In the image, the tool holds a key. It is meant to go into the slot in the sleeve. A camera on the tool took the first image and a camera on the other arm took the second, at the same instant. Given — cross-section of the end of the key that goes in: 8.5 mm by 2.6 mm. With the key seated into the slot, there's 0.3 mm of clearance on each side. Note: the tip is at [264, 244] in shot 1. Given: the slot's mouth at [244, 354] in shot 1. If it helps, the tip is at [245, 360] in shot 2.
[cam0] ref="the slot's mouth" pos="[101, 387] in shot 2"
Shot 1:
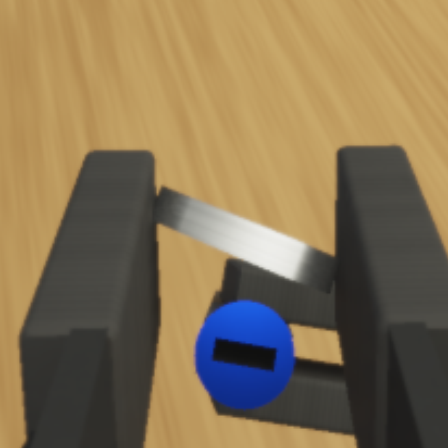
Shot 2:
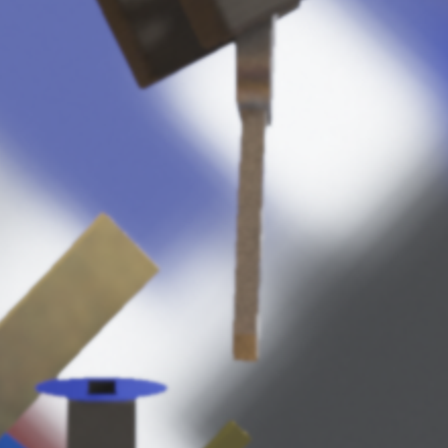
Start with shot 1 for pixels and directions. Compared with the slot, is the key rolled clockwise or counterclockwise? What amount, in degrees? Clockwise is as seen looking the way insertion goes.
12° clockwise
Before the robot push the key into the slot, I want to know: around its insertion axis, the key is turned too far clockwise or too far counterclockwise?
Too far clockwise
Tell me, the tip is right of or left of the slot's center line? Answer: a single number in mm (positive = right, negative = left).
2.9
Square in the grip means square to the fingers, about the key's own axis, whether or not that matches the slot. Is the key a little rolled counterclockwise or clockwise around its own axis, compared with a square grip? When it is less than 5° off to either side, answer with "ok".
clockwise
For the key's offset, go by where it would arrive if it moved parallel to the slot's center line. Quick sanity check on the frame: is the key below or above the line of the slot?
Above
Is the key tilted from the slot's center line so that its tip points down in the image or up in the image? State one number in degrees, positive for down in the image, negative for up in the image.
3
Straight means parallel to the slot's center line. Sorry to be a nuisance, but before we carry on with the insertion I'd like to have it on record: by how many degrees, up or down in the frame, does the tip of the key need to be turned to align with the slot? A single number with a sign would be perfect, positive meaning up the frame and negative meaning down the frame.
+3°
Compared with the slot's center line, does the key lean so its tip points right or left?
right
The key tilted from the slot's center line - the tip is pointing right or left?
right
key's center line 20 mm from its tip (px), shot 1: [256, 242]
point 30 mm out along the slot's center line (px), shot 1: [243, 394]
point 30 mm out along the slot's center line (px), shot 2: [101, 108]
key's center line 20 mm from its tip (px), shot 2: [252, 175]
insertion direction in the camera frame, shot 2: [0.00, 1.00, 0.07]
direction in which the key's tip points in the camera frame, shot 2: [-0.04, 1.00, -0.01]
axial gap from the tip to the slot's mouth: 3.0 mm
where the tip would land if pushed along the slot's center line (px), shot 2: [245, 387]
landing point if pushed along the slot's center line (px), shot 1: [264, 243]
